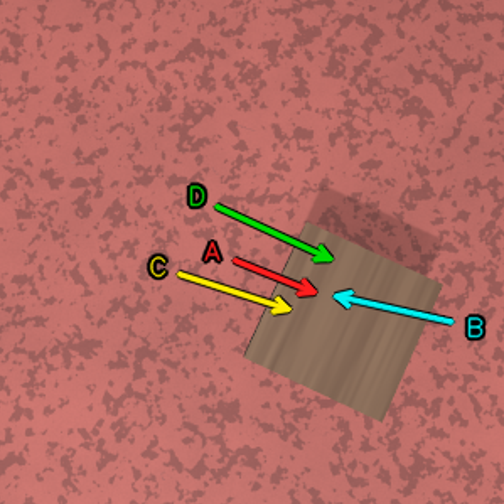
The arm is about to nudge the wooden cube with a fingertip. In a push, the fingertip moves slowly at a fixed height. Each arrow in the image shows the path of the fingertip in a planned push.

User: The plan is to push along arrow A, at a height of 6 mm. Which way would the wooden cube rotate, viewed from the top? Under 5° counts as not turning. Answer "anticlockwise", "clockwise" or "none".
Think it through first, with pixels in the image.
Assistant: The push goes from (235, 260) to (313, 292).
In the image, it goes mostly right.
The center of mass is at (334, 322). Projected to the push's height, it's at (328, 323).
The push's line passes above the center of mass.
Pushing right, above the center of mass, turns it clockwise.
Answer: clockwise
